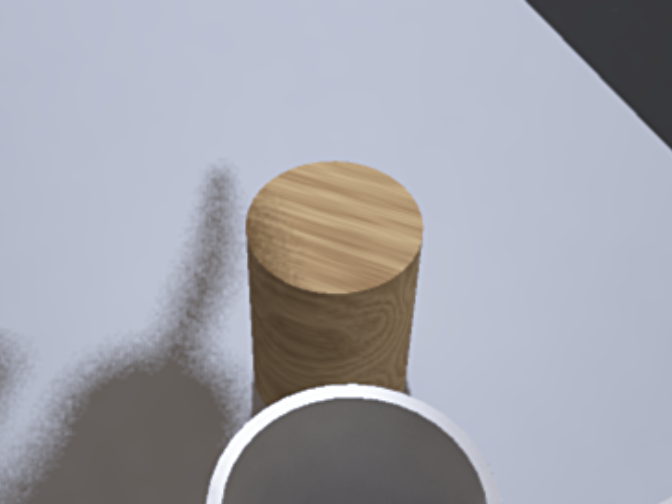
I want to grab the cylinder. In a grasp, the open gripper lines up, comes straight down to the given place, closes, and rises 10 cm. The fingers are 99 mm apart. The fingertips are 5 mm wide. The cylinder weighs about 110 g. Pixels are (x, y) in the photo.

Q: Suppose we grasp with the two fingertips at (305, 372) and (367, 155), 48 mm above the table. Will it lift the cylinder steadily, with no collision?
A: Yes
